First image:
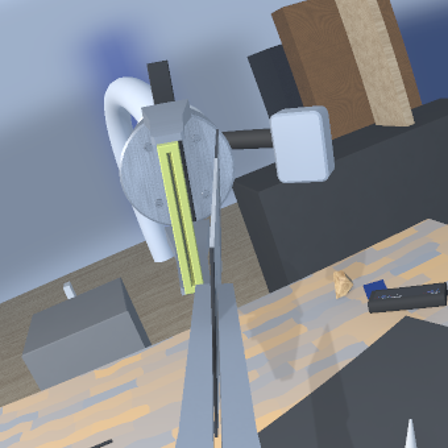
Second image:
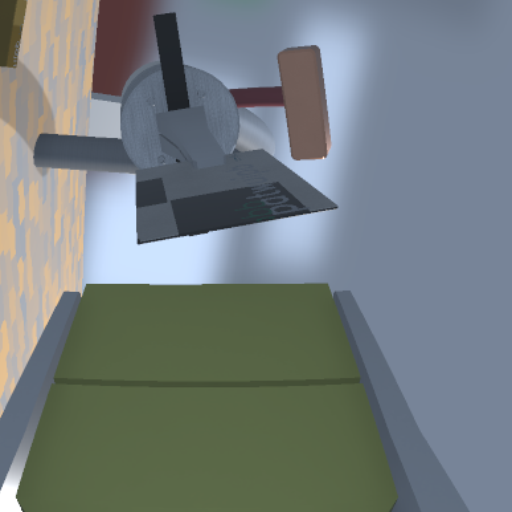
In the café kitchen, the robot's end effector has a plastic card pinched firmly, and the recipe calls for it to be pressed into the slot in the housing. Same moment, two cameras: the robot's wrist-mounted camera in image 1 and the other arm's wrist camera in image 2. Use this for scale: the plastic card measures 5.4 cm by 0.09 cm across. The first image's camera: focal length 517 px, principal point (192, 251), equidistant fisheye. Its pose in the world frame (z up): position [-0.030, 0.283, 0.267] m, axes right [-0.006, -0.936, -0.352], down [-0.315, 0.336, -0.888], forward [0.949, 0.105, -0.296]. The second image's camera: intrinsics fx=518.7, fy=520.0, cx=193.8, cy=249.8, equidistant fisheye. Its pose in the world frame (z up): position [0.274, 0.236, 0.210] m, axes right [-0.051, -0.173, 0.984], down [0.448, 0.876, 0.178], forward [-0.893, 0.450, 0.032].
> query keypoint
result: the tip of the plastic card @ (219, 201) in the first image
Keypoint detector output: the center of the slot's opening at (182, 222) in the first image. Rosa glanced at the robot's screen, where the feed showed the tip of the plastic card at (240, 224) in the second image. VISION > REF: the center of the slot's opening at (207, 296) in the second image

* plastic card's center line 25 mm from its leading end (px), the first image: (218, 231)
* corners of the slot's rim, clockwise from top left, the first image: (167, 156), (171, 155), (195, 283), (191, 284)
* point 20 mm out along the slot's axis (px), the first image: (183, 238)
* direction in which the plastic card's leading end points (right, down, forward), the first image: [0.06, -0.48, 0.88]
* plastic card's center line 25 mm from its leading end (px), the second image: (224, 198)
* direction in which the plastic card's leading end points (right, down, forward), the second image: [0.11, 0.36, -0.93]
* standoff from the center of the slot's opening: 1.09 cm
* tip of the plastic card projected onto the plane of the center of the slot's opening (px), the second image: (243, 244)
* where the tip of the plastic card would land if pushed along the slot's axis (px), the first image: (216, 194)

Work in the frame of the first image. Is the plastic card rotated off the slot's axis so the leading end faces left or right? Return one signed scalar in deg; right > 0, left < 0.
+8

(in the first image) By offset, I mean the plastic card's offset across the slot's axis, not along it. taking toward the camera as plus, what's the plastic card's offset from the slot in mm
+7.8 mm

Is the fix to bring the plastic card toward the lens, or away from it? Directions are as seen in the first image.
Away from the lens, 7.8 mm.

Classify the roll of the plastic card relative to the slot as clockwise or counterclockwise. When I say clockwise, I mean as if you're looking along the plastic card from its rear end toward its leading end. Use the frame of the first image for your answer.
clockwise

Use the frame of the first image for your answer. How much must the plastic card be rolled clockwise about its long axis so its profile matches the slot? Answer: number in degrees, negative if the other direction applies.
-7

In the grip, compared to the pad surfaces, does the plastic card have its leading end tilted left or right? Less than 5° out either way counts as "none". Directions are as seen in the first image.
none

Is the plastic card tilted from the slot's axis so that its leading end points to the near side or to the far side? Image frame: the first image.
near side

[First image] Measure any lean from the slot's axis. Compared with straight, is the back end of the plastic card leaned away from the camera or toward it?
Away from the camera
